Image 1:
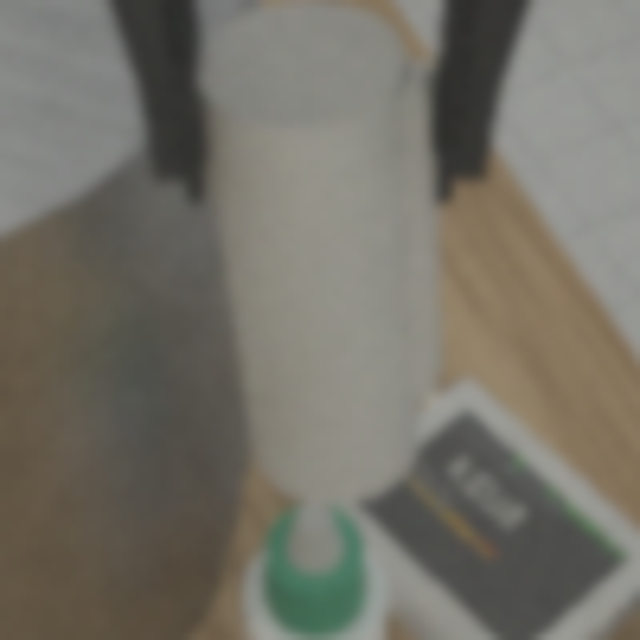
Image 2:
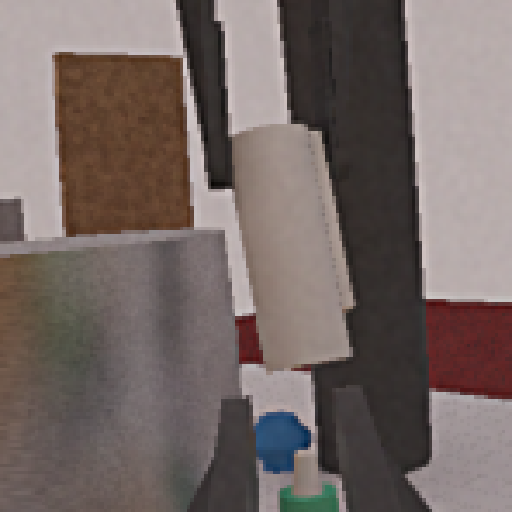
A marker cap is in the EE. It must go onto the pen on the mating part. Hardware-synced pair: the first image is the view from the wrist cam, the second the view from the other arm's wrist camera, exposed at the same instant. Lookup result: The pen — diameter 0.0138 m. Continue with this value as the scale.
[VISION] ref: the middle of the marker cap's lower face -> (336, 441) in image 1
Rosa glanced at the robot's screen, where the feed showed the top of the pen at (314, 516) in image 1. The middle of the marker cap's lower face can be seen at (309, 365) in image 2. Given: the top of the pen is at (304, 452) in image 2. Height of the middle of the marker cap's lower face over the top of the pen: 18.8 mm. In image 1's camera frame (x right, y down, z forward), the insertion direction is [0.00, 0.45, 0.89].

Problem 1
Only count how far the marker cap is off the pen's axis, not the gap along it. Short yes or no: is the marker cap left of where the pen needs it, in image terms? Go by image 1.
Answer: No

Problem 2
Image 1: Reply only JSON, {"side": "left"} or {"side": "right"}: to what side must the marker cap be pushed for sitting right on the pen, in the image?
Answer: {"side": "left"}

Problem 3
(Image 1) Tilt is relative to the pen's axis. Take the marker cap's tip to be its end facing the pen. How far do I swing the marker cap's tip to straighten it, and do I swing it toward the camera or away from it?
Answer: 12°, away from the camera

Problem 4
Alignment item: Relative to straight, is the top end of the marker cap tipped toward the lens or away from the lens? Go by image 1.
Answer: The top end is tipped 12° away from the lens.

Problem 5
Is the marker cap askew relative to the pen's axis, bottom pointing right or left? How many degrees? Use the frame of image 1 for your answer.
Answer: 4° right

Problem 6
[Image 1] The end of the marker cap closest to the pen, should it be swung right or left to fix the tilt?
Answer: It should be swung left.
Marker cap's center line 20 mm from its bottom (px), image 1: (324, 309)
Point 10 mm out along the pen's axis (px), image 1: (314, 477)
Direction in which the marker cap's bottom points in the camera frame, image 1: [0.07, 0.63, 0.78]
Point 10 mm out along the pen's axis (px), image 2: (300, 407)
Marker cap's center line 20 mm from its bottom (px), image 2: (291, 271)
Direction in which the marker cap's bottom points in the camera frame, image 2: [0.19, 0.97, -0.12]
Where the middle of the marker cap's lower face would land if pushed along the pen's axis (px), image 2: (316, 451)
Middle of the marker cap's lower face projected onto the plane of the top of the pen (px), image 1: (335, 518)

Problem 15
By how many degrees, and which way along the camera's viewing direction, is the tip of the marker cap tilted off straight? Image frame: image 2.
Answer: 11° toward the camera
